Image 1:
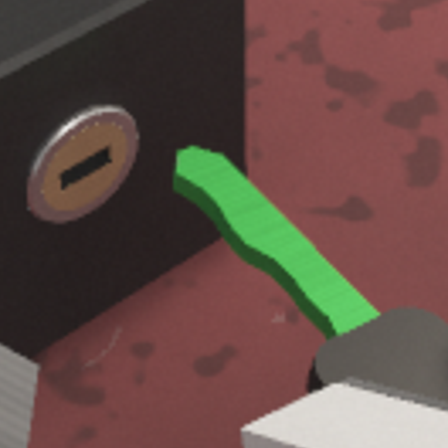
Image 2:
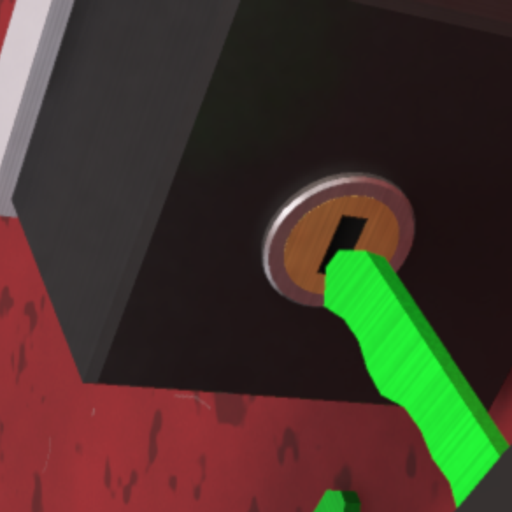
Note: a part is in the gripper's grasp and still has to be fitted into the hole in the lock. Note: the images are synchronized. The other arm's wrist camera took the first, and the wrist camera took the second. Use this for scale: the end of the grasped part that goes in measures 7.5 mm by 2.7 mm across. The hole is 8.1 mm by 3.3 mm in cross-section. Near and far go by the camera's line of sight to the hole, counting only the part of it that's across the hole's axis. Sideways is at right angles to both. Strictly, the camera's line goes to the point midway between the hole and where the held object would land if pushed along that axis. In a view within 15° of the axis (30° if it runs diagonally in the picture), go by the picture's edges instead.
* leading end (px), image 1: (183, 157)
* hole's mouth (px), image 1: (85, 167)
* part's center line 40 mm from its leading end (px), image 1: (395, 377)
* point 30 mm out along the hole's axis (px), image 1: (231, 305)
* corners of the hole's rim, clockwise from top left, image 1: (59, 173), (110, 144), (111, 162), (61, 191)
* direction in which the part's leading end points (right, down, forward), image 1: [-0.62, -0.54, 0.56]
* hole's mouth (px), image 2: (342, 245)
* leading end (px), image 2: (342, 262)
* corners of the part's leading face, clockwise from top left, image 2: (338, 251), (357, 257), (345, 273), (326, 267)
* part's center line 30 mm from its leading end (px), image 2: (472, 467)
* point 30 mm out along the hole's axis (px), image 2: (442, 425)
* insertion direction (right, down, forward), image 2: [-0.42, -0.69, 0.59]
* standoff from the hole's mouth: 12.8 mm
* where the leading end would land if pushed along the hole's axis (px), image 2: (301, 189)
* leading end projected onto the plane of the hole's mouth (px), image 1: (122, 103)
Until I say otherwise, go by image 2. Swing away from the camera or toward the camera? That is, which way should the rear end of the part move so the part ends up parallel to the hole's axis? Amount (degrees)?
toward, 4.6°
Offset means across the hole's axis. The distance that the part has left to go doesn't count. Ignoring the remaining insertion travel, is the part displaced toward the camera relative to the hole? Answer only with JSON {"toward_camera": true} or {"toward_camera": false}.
{"toward_camera": true}
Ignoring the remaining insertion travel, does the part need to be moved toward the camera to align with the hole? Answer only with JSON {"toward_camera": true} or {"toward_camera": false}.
{"toward_camera": false}
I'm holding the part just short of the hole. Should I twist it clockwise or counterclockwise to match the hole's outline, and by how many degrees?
Counterclockwise, 13.6 degrees.
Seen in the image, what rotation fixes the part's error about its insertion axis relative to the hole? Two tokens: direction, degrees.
anticlockwise 13.6
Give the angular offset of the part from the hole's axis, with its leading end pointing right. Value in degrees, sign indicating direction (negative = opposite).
-2.6
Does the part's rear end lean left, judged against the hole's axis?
no
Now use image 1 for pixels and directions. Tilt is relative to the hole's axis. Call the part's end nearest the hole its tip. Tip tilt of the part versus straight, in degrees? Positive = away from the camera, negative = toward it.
-3.8°
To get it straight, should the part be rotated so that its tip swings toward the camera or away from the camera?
Away from the camera
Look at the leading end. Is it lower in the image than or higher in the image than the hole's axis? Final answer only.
higher
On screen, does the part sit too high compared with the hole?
Yes
